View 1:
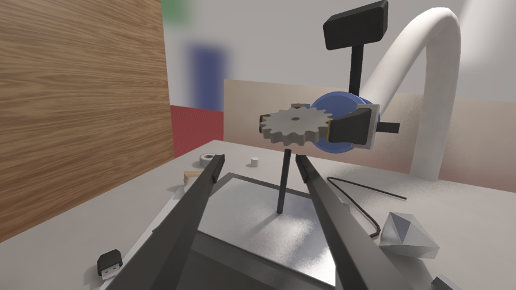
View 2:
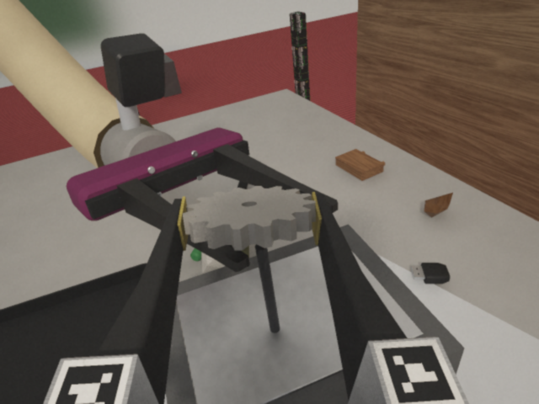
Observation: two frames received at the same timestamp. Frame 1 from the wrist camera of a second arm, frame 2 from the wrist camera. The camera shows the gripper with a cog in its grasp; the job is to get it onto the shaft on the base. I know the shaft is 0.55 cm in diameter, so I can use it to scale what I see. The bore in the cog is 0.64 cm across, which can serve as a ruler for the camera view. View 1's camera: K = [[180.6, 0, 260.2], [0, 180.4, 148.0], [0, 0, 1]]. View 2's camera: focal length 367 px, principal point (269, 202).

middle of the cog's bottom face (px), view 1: (296, 128)
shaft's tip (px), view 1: (288, 149)
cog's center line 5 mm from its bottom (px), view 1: (295, 122)
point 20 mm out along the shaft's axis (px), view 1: (291, 124)
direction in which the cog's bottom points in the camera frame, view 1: [0.15, 0.85, 0.50]
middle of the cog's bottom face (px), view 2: (250, 222)
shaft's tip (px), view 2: (260, 246)
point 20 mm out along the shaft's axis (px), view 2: (254, 210)
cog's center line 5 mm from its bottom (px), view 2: (249, 210)
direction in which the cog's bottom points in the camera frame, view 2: [0.07, 0.95, 0.31]
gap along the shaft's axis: 17.2 mm
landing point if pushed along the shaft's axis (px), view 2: (256, 252)
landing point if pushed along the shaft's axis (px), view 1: (292, 149)
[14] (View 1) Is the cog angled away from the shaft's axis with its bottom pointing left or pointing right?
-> right
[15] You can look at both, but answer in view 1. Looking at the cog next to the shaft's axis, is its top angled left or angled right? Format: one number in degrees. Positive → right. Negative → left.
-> -10.4
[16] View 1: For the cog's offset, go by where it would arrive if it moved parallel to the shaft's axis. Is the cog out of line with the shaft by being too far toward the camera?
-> No
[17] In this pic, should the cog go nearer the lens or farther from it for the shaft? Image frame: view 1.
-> Nearer
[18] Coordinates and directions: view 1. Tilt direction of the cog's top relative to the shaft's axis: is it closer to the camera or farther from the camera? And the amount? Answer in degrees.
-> closer, 13.6 deg
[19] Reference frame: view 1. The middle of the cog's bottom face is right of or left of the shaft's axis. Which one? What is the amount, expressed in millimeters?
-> right, 3.7 mm
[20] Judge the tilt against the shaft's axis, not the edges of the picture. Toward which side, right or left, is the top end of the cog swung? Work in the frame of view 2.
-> right
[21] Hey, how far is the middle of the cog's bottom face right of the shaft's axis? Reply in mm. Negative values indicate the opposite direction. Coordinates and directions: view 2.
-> -2.4
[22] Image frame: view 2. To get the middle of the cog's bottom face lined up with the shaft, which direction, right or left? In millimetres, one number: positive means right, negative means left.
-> +2.4
